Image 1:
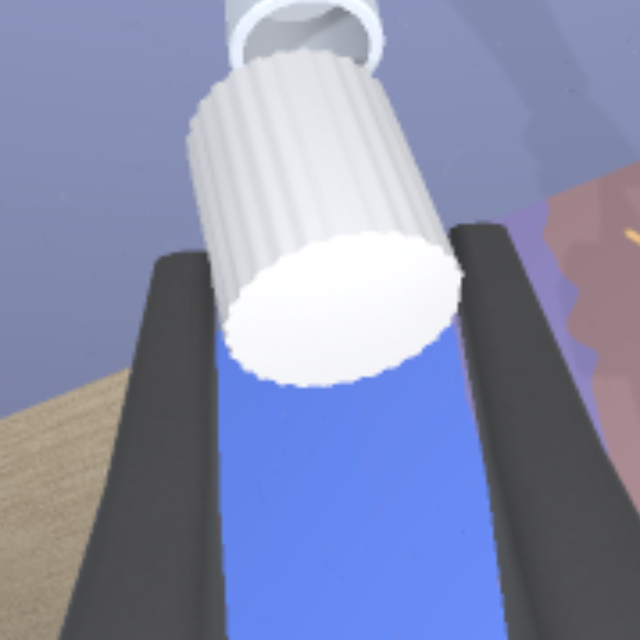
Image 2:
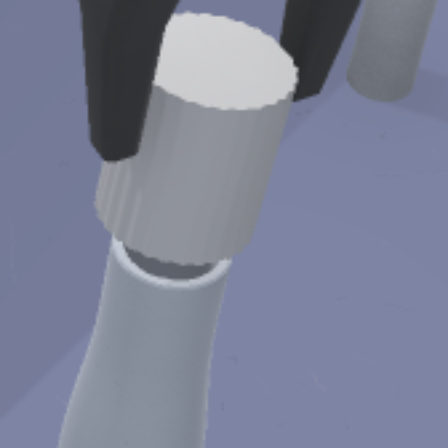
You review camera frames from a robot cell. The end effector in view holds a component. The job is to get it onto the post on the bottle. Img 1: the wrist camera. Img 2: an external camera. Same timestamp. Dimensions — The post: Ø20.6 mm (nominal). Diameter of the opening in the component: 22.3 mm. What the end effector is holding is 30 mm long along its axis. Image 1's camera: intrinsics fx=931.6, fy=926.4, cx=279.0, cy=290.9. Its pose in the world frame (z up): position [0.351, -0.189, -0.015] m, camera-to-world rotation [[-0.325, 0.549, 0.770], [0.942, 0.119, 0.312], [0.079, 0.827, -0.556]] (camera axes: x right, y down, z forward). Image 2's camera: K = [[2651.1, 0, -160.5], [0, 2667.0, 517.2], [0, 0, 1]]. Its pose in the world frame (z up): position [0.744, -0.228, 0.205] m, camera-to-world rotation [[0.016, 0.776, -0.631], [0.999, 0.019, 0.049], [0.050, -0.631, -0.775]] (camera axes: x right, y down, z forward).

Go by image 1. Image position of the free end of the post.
[306, 53]

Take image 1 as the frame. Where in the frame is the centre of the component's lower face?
[289, 135]

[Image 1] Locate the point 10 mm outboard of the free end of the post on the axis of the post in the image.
[314, 107]

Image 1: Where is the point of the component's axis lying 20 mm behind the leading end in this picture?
[324, 248]

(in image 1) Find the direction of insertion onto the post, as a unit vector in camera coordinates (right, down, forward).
[-0.08, -0.83, 0.56]

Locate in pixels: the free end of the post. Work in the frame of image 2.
[172, 244]

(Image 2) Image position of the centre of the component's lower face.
[174, 214]

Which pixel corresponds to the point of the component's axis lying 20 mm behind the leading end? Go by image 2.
[200, 113]

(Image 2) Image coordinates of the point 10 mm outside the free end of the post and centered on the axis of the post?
[181, 201]

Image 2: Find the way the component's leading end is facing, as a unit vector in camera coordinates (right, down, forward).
[-0.12, 0.72, 0.68]

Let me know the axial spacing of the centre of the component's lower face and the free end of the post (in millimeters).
11

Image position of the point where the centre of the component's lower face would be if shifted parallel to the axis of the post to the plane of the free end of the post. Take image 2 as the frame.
[164, 263]

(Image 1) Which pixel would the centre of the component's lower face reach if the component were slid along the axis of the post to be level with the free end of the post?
[282, 74]

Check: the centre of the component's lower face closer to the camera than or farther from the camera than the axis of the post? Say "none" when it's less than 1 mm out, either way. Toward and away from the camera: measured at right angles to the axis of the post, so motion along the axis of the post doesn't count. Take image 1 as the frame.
Farther

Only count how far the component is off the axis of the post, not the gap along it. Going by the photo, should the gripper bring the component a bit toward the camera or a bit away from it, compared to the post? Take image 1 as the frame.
A bit toward the camera, 3 mm.

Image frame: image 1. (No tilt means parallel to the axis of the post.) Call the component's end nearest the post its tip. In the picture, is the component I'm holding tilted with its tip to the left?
Yes

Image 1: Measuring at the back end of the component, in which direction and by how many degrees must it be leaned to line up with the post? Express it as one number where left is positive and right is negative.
+7°

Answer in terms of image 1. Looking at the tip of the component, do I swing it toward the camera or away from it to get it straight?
Toward
